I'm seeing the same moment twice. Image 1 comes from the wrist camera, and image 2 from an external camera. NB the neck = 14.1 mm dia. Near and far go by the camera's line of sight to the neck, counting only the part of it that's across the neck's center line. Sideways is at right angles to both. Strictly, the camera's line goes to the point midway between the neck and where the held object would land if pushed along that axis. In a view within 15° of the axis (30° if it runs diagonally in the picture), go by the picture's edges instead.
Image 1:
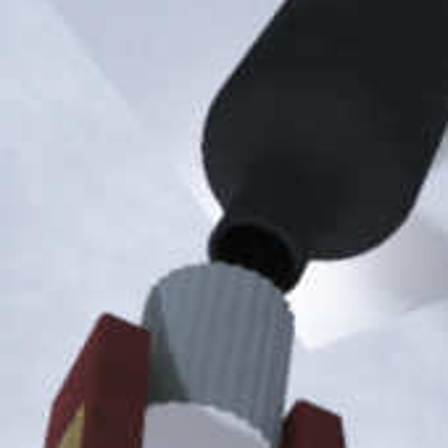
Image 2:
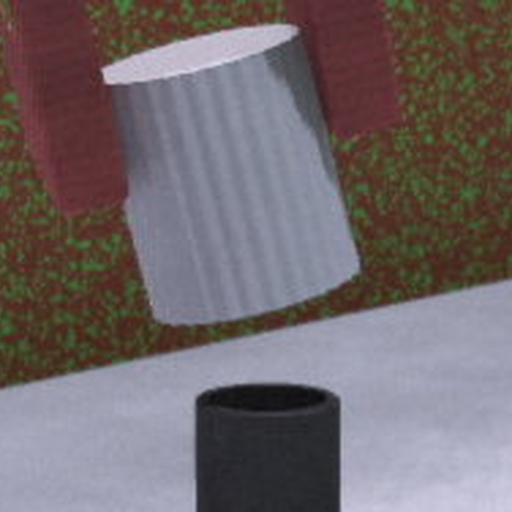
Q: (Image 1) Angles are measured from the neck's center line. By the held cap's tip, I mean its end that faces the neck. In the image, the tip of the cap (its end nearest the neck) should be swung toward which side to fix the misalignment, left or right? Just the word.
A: right

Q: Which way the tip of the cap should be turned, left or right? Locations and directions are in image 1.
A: It should be turned to the right.

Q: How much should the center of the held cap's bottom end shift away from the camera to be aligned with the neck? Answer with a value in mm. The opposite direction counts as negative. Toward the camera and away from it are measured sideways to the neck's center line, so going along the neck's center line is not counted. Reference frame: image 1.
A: -3.7

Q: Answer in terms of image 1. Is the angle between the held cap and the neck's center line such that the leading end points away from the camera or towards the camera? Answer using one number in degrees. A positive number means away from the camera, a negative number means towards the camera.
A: -3

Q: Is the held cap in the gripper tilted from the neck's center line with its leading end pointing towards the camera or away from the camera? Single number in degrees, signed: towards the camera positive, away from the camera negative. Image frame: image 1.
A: 3

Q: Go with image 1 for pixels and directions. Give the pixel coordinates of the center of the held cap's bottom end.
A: (219, 318)

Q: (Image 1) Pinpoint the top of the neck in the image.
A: (254, 259)

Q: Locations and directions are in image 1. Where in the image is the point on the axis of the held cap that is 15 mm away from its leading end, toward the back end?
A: (203, 403)

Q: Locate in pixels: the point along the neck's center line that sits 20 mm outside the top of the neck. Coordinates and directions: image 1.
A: (204, 347)

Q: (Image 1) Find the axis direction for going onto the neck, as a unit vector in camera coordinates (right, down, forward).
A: [0.34, -0.64, 0.69]

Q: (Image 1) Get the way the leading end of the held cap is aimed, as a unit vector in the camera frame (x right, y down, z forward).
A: [0.14, -0.76, 0.64]

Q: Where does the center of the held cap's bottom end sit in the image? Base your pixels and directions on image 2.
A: (256, 290)

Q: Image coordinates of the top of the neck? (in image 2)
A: (267, 397)

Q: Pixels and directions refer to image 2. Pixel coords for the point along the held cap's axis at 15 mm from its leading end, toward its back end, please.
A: (218, 141)

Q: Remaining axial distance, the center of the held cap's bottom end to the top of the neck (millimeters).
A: 9.8 mm

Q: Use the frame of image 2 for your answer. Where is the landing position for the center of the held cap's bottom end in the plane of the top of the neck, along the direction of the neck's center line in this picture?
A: (257, 389)

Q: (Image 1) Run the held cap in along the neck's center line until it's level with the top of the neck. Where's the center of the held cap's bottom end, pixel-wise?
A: (243, 277)

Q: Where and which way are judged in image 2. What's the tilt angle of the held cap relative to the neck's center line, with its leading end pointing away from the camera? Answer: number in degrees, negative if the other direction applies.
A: 2

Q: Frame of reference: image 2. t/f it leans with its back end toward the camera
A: true
